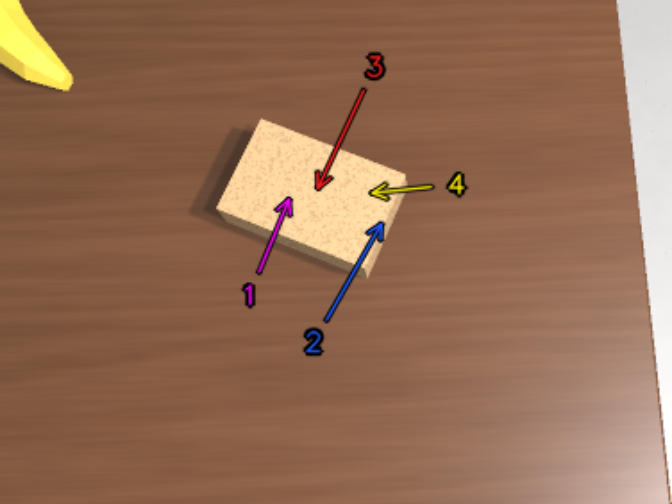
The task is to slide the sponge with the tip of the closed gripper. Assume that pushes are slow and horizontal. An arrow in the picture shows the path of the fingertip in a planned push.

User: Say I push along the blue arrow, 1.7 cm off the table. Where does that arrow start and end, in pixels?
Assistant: From [326, 320] to [381, 224]

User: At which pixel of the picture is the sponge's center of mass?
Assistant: [314, 198]

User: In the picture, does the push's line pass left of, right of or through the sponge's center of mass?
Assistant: Right of it

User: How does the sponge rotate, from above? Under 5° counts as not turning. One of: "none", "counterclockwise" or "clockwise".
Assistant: counterclockwise
